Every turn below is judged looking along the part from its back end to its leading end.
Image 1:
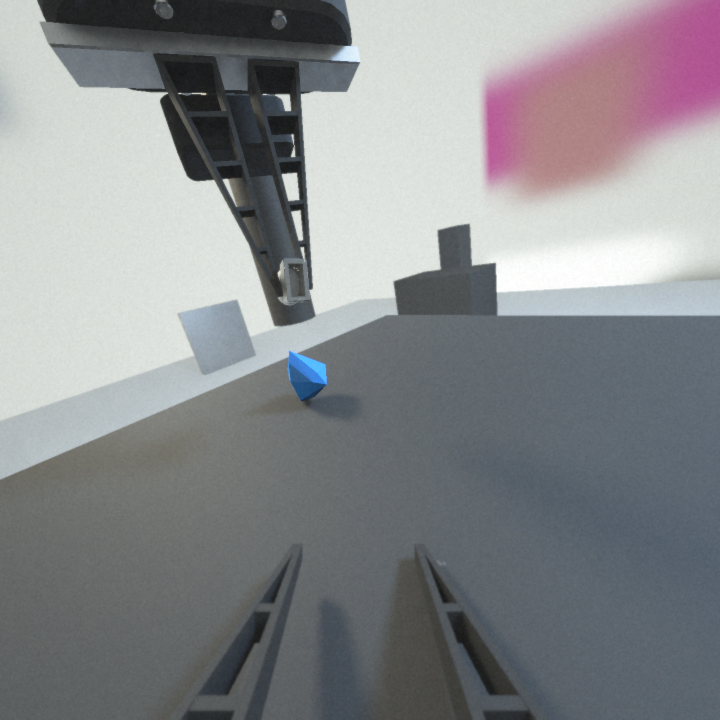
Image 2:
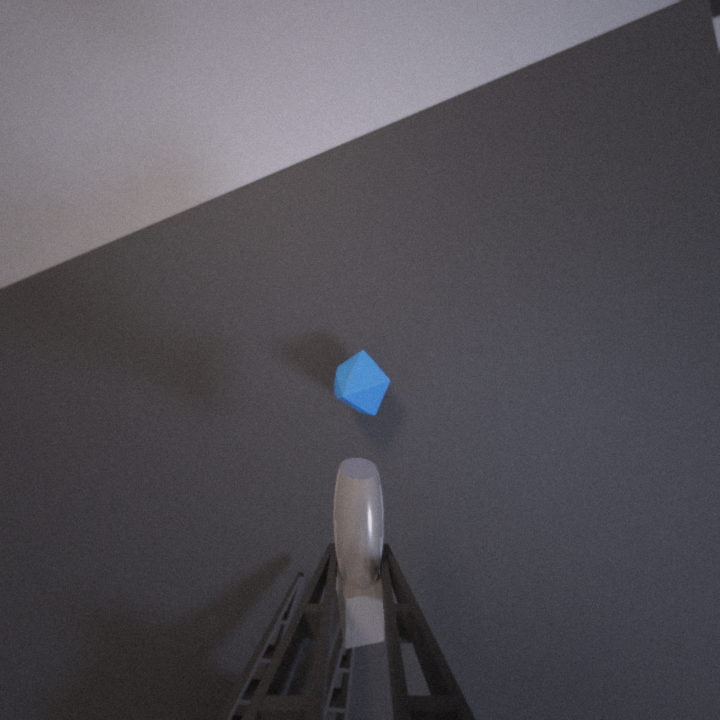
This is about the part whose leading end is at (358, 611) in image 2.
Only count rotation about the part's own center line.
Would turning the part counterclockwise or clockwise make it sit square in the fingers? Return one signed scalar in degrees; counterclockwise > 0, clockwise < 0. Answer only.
-10.6
